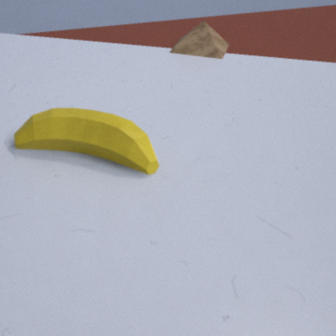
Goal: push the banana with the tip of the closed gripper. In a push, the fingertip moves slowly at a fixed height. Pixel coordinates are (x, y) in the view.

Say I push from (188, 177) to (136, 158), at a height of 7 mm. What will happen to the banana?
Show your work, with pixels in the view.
In the view, it goes mostly left.
The center of mass is at (87, 135). Projected to the push's height, it's at (87, 141).
The push's line passes through the center of mass.
Pushing left, through the center of mass, slides it with almost no turn.
Answer: It slides along with almost no turn.
